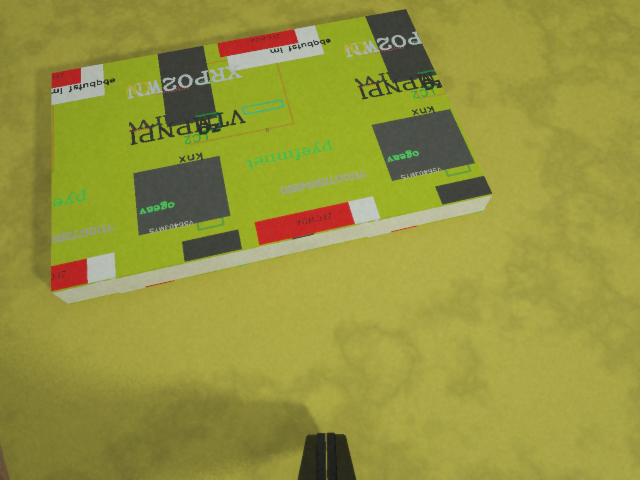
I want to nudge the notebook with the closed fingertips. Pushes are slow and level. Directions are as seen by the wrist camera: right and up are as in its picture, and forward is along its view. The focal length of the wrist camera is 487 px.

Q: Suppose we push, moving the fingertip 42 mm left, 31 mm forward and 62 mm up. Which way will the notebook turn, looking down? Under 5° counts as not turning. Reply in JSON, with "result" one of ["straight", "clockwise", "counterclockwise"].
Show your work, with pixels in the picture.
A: The push goes from (326, 444) to (185, 198).
In the picture, it goes mostly up.
The center of mass is at (257, 139).
The push's line passes left of the center of mass.
Pushing up, left of the center of mass, turns it clockwise.
Answer: {"result": "clockwise"}
